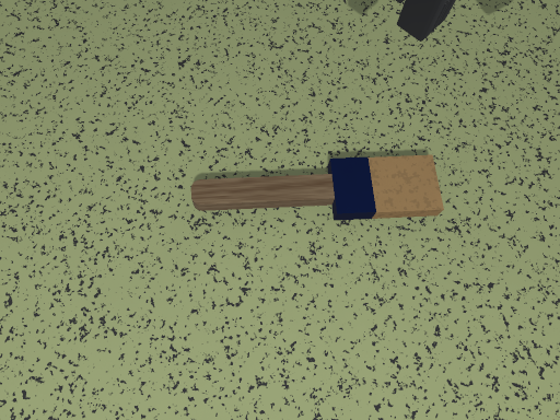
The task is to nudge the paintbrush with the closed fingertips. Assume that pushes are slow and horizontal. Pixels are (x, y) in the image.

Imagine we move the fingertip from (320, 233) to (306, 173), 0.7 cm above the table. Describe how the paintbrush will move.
It slides, and turns clockwise by about 25° (seen from above).
